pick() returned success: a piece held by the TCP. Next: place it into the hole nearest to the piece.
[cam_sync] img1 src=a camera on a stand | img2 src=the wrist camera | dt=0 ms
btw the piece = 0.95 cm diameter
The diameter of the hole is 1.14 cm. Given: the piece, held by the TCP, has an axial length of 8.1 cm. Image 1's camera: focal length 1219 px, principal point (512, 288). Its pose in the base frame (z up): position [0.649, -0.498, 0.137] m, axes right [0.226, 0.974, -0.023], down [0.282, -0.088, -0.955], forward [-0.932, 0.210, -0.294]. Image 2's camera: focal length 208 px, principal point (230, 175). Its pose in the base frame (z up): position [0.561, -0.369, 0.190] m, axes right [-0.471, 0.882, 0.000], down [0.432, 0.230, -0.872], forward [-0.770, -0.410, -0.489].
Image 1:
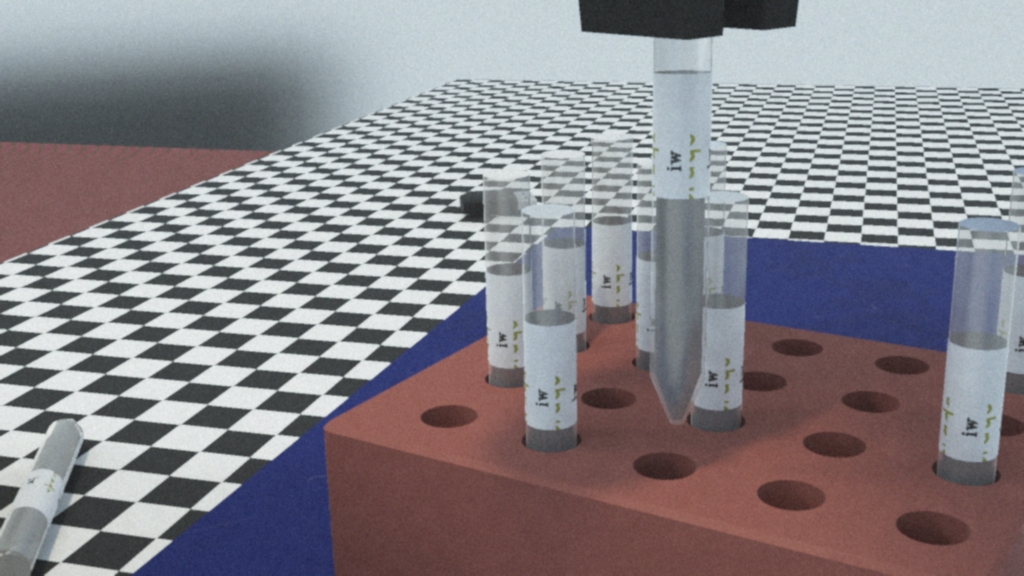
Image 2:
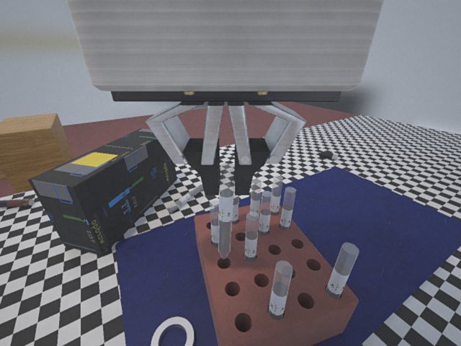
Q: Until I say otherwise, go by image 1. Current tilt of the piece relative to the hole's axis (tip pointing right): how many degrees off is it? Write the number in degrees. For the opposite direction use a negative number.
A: 0
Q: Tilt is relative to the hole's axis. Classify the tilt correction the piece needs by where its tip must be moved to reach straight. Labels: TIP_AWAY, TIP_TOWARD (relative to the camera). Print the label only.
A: TIP_AWAY
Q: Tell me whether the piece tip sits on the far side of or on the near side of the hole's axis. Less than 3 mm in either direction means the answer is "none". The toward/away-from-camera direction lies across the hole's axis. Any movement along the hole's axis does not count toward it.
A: none
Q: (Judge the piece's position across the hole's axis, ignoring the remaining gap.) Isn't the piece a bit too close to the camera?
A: Yes
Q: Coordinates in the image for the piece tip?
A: (676, 422)
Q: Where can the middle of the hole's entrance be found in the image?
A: (664, 465)
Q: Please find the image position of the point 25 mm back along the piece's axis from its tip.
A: (679, 283)
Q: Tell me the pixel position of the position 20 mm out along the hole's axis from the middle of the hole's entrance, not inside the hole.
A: (666, 360)
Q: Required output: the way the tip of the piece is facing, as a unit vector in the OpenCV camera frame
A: [0.02, 0.97, 0.24]
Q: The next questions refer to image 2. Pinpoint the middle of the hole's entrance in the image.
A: (224, 262)
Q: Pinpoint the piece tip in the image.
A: (223, 258)
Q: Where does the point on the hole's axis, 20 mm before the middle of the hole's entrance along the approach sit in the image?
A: (223, 245)
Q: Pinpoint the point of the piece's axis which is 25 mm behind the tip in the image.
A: (224, 234)
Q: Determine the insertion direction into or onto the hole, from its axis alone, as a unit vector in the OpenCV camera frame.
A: [0.00, 0.87, 0.49]
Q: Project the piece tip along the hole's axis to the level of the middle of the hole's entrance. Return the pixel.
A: (224, 265)
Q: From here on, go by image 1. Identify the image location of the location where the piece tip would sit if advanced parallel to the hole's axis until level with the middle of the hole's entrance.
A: (676, 470)
